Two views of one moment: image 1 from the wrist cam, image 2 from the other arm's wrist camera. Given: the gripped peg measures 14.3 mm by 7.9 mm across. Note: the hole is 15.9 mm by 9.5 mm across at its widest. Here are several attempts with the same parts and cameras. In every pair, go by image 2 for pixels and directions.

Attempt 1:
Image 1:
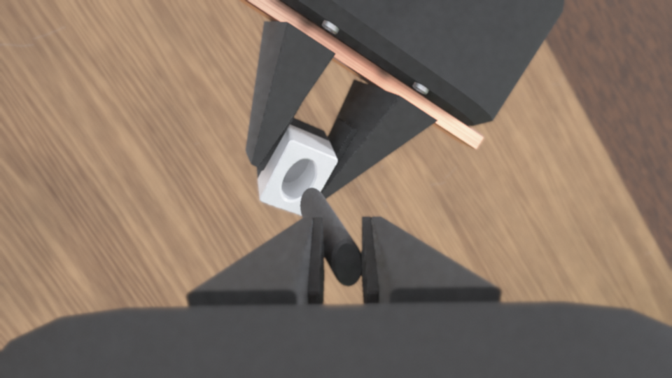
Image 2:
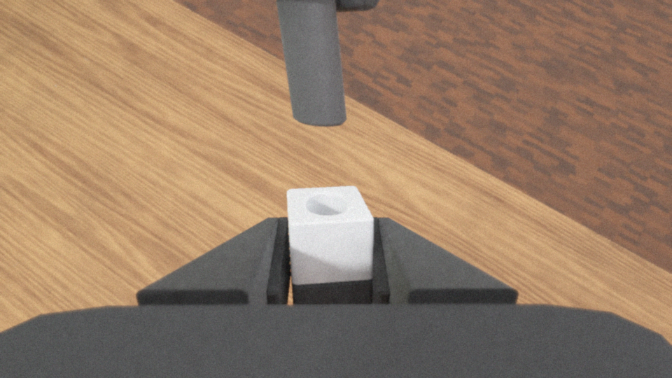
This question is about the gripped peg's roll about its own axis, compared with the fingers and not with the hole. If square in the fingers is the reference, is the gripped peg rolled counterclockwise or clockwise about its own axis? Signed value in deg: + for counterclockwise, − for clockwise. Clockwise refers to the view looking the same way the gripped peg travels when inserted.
+9

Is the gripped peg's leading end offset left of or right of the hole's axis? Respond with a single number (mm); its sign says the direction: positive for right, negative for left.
-1.1

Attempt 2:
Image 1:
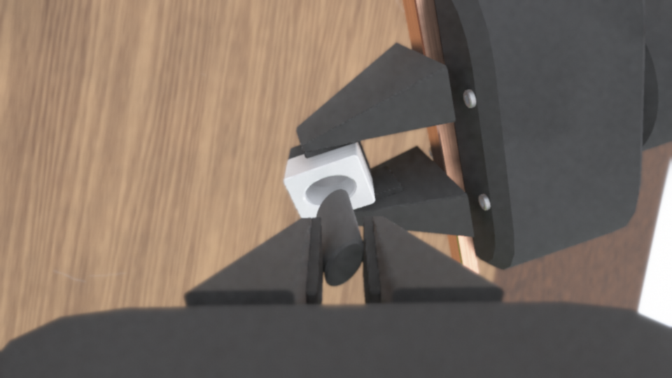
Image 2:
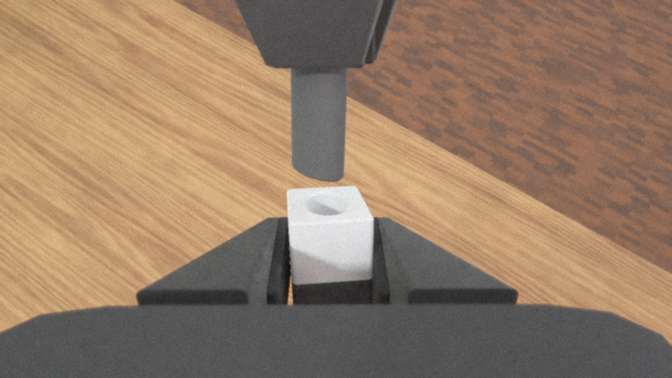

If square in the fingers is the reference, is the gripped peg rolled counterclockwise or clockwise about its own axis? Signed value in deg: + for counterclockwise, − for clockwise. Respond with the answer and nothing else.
-30

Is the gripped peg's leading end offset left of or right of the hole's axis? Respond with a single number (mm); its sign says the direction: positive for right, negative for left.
-1.9

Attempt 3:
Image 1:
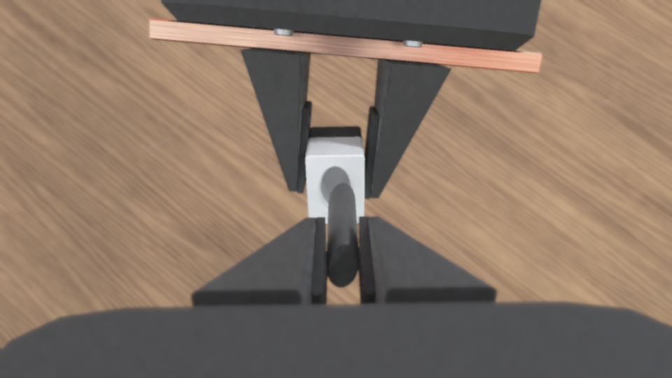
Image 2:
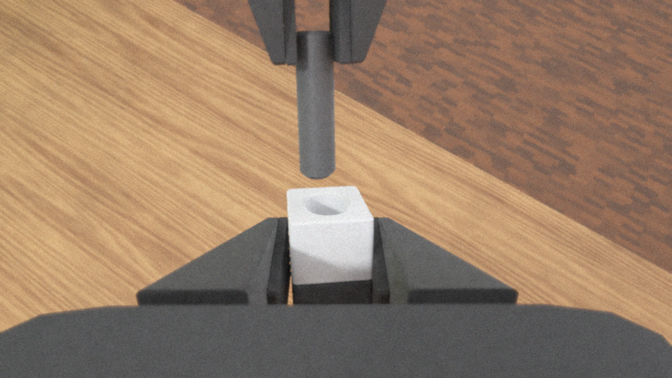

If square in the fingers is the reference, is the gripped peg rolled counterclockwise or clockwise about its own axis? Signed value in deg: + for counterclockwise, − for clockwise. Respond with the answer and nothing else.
-6

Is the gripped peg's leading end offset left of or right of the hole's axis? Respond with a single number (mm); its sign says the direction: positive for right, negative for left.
-1.8

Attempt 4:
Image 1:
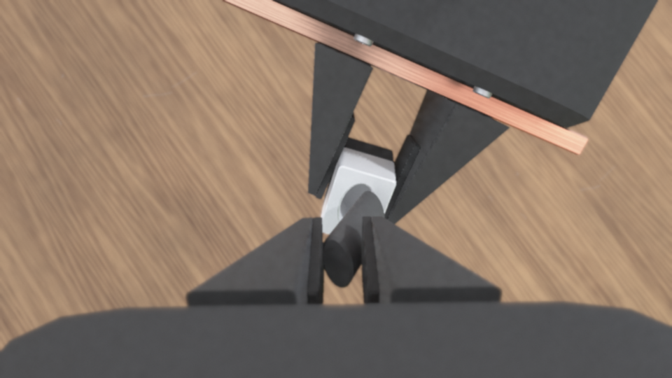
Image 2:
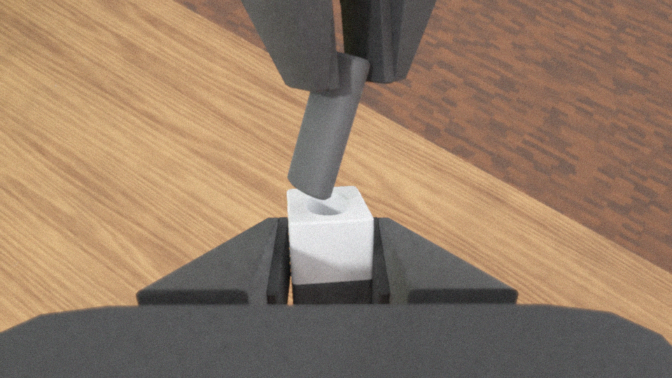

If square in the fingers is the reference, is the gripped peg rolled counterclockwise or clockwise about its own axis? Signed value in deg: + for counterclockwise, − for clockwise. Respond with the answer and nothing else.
+8

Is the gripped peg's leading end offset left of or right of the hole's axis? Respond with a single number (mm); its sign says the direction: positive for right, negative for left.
-4.0
